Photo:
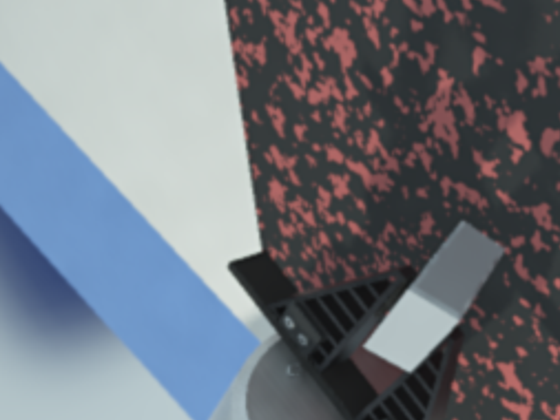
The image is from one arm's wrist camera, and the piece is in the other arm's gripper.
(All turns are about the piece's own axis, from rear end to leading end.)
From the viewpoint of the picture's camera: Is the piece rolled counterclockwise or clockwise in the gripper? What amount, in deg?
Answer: 23.9° counterclockwise
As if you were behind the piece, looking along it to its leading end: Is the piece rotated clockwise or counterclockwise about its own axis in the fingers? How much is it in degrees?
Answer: 23.9° clockwise
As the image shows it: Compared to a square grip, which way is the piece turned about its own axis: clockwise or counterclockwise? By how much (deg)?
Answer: 23.9° counterclockwise
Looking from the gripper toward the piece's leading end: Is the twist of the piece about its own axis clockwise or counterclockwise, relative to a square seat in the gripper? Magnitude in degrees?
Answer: 23.9° clockwise
